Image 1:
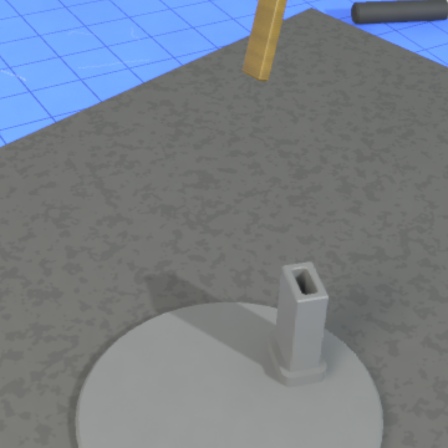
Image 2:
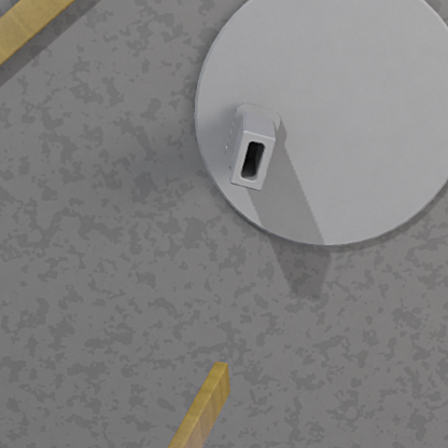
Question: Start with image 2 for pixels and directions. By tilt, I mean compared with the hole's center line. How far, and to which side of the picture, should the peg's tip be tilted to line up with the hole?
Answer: 17° to the left
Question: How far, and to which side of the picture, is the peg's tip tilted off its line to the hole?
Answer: 17° to the right
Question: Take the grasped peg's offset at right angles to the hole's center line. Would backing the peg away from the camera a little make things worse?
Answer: Yes
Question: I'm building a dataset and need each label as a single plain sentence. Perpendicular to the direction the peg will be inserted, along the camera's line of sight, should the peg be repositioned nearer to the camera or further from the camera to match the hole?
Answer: It should be repositioned nearer to the camera.
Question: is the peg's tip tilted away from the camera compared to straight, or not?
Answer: no
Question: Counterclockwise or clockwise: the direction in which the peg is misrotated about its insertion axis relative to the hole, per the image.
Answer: counterclockwise
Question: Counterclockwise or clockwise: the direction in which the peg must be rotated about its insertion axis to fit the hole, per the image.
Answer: clockwise
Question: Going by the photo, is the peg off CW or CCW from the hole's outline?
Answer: It's off 16° CCW.
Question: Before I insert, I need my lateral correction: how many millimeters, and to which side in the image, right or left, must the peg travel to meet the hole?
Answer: 5.2 mm, right
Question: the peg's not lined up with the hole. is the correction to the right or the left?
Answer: to the right
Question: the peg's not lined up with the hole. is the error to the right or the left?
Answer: to the left
